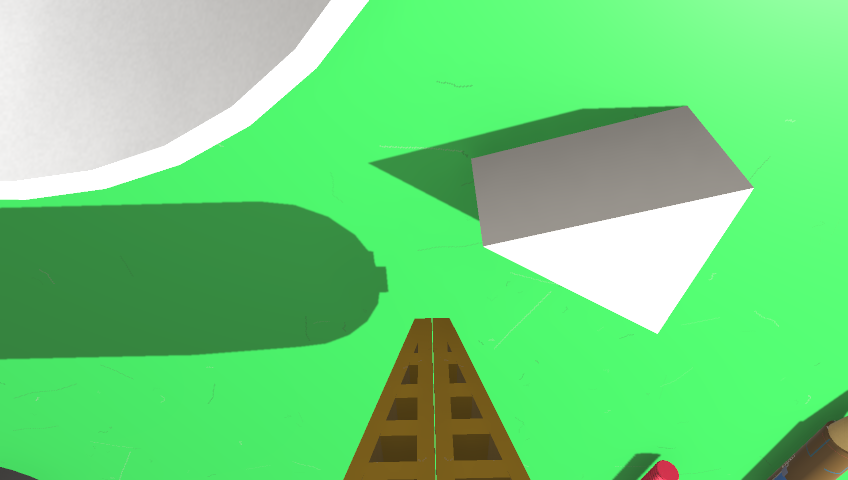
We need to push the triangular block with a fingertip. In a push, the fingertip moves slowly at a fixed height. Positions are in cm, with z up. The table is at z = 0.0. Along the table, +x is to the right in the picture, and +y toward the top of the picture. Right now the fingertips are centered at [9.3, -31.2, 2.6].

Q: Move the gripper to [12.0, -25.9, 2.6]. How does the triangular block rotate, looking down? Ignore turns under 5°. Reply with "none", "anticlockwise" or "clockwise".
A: clockwise

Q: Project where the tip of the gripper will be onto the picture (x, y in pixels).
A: [577, 163]

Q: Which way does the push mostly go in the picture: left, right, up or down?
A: up

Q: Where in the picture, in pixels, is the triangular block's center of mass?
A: [608, 213]

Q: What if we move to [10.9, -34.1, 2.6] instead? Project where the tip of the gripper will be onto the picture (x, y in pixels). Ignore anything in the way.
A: [486, 403]

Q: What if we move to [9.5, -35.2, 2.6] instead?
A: [439, 422]

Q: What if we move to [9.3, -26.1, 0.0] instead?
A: [432, 110]

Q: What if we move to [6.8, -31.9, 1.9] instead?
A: [343, 334]

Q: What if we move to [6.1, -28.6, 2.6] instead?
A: [293, 265]
